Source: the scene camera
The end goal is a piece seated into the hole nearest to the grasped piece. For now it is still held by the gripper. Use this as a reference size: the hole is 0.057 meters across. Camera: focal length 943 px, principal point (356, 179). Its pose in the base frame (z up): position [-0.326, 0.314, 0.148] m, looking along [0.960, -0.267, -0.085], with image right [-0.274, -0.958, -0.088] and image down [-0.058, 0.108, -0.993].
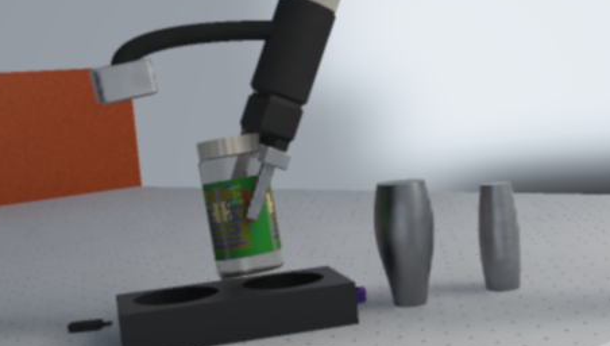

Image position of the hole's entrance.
(282, 280)

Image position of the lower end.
(251, 271)

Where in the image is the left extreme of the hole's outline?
(241, 284)

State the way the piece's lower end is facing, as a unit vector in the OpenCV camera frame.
[0.17, 0.99, 0.02]

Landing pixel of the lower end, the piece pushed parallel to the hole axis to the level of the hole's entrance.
(252, 280)

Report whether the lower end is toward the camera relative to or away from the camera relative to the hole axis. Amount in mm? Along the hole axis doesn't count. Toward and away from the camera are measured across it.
Can't tell exactly from this view: probably between 6.0 mm away and 27.0 mm away. I'd look again from closer, or from another side.

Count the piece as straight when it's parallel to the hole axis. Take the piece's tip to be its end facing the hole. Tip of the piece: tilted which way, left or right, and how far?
4° to the right

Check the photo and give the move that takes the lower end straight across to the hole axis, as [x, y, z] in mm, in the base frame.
[-16.8, -18.3, 0.0]

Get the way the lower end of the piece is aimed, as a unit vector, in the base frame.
[-0.09, -0.06, -0.99]

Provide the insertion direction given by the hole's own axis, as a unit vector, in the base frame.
[0.00, 0.00, -1.00]

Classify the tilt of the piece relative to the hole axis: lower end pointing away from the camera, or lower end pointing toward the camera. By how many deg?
Toward, 4°

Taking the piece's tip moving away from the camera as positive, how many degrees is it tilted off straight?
-4°

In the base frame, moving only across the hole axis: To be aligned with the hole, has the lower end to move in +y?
No
